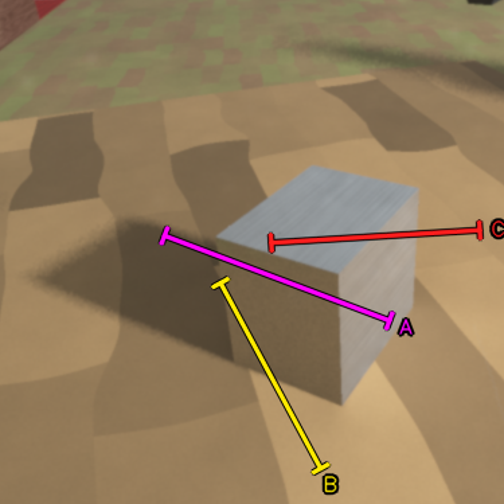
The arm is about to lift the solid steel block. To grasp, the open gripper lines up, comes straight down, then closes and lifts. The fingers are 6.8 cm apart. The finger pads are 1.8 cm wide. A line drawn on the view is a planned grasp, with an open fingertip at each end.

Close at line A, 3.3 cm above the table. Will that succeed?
Yes.
